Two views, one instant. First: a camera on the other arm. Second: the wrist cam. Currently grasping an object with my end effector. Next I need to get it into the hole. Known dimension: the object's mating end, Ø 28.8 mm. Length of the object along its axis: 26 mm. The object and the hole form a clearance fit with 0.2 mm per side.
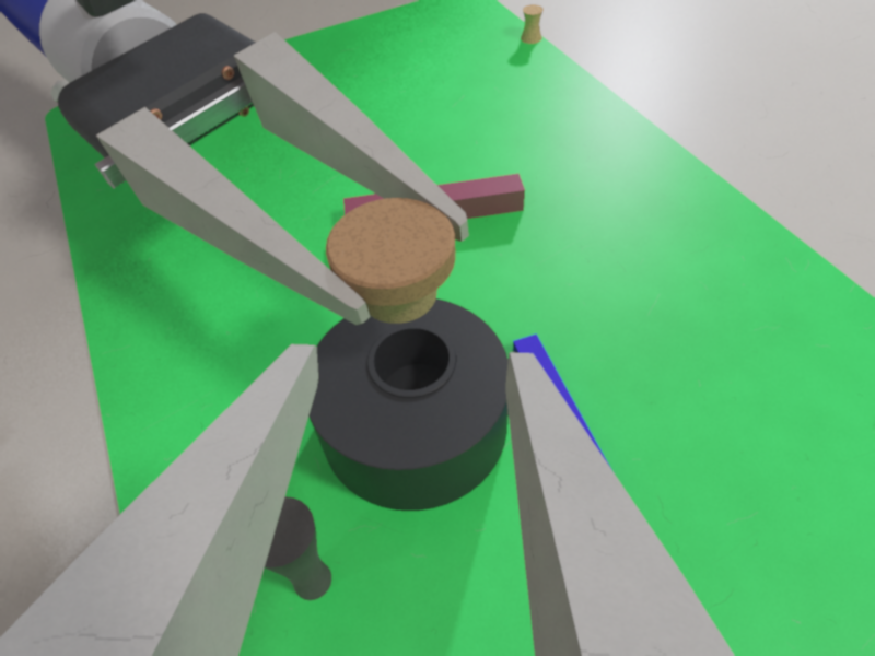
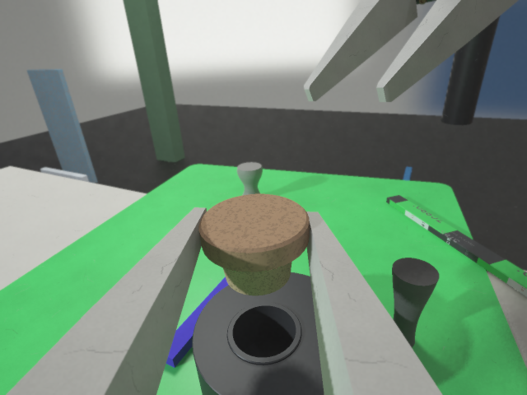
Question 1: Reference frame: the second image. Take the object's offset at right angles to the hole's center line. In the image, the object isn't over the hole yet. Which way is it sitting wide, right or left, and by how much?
Left, 0.8 mm
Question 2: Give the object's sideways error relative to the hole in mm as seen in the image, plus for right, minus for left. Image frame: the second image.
-0.8 mm
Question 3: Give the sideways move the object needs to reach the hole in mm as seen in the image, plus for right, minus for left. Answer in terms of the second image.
+0.8 mm
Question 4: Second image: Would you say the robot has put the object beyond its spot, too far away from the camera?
No
